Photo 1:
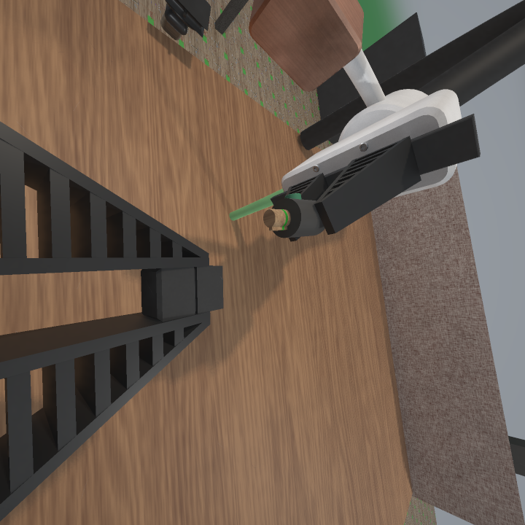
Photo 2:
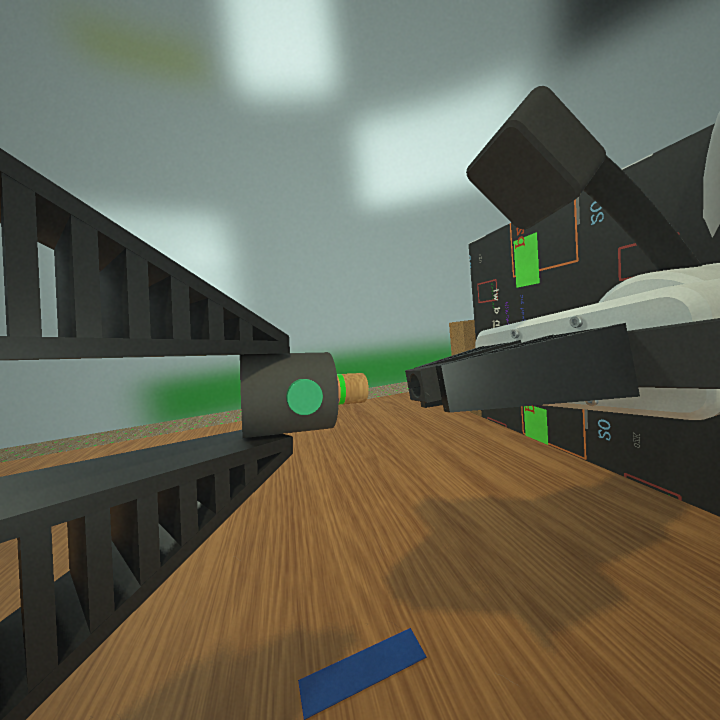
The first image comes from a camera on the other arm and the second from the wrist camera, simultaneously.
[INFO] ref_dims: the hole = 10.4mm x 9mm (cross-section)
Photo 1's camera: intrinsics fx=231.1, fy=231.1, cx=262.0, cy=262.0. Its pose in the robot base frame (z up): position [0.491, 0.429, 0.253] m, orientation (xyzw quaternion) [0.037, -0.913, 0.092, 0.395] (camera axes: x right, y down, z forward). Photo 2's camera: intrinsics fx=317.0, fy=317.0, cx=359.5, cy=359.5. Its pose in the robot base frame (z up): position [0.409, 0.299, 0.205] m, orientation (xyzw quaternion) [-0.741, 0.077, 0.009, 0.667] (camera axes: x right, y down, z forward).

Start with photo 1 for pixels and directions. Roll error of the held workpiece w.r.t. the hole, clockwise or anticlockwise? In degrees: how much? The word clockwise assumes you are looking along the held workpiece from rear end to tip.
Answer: Clockwise, 4 deg
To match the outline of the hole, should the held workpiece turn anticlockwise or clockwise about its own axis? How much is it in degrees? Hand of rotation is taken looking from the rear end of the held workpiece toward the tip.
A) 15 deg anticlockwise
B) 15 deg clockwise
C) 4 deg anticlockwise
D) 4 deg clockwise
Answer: C
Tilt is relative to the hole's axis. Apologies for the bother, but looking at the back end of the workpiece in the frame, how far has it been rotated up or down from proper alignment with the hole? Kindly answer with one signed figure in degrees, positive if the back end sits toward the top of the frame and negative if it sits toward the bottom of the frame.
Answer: +6°
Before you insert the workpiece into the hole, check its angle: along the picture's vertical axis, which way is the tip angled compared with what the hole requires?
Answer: Down
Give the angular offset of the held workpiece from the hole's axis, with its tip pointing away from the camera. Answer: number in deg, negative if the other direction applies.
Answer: 7
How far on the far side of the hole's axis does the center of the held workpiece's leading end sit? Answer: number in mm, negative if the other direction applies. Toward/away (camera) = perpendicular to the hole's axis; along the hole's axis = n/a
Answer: -4
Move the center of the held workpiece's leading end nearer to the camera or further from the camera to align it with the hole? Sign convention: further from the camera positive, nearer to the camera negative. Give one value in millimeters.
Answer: 4
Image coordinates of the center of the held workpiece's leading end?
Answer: [269, 218]
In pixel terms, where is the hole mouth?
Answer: [212, 285]
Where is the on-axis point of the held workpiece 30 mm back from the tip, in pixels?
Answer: [309, 218]
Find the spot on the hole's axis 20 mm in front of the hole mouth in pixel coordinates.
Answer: [249, 281]
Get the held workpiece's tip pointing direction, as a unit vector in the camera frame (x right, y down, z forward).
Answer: [-0.74, 0.12, -0.66]
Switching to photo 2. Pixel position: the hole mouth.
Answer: [414, 385]
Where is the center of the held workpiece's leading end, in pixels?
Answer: [363, 387]
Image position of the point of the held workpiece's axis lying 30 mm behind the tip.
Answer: [253, 395]
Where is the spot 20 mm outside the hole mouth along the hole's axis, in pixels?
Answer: [367, 395]
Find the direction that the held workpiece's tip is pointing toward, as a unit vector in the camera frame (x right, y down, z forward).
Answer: [0.94, -0.03, 0.34]
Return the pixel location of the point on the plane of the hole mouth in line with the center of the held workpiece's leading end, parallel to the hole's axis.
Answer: [449, 370]
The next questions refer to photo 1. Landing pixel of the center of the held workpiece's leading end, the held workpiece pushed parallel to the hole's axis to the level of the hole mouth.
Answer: [220, 208]
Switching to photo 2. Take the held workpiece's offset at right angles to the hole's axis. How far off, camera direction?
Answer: 29 mm too close to the camera.
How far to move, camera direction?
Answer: 29 mm away from the camera.
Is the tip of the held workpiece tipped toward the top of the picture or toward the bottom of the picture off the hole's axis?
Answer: Down
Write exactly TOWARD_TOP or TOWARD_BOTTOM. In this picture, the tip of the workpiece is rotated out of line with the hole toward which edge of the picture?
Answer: TOWARD_BOTTOM
